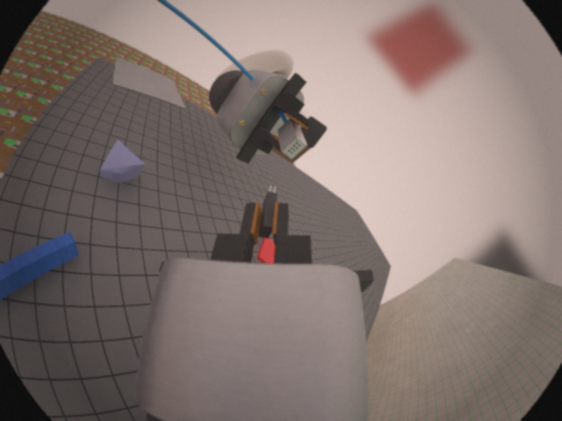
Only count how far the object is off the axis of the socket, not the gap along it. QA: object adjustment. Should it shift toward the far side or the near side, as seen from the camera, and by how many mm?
Near side, 17.4 mm
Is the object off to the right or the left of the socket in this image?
The left
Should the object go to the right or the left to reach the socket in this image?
The right
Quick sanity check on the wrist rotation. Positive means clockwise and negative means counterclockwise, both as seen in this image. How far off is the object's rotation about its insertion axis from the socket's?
-22°
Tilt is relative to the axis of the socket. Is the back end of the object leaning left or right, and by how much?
Left, 7°
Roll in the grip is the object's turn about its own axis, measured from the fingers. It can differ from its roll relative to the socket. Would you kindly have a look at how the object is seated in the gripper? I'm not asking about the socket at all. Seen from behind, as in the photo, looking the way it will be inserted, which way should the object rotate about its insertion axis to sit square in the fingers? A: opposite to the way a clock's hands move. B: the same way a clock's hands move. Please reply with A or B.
A
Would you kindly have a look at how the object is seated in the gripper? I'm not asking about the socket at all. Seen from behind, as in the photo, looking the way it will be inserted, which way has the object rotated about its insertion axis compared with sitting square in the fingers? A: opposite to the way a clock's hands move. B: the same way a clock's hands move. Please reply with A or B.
B
